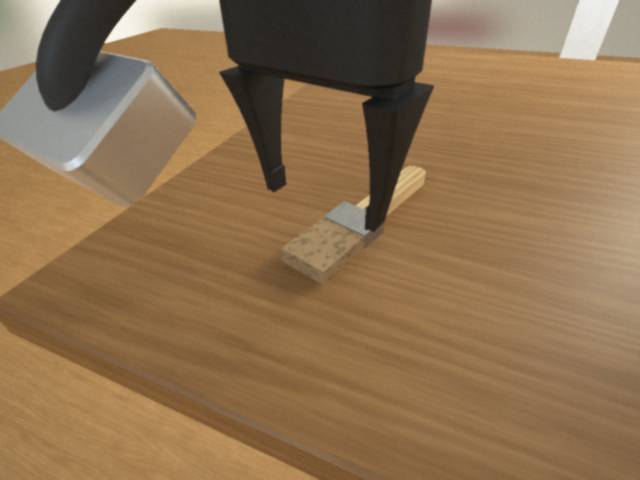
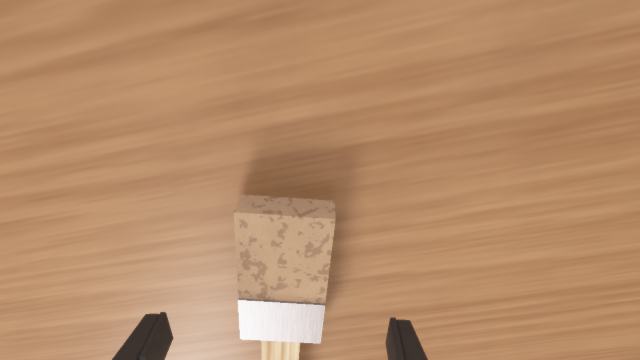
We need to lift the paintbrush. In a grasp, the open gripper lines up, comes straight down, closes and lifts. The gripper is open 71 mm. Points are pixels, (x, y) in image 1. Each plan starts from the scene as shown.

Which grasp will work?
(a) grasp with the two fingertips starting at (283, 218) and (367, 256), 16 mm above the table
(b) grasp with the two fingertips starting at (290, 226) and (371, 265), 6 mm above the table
(b)

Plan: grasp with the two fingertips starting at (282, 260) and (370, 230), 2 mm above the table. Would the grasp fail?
Yes

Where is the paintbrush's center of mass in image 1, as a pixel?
(361, 218)

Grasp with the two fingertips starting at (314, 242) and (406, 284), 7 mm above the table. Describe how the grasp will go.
A finger hits the paintbrush on the way in.

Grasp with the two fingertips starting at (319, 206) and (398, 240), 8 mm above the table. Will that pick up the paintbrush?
Yes

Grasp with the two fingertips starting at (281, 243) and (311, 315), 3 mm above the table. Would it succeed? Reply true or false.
false

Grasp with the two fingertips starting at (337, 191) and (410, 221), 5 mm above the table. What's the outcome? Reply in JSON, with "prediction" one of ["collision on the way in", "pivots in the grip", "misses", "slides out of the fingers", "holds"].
{"prediction": "holds"}

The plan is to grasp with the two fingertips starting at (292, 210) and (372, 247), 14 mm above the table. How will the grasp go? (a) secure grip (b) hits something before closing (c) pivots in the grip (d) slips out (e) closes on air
e

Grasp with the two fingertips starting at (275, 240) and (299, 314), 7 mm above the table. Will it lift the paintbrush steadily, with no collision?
No
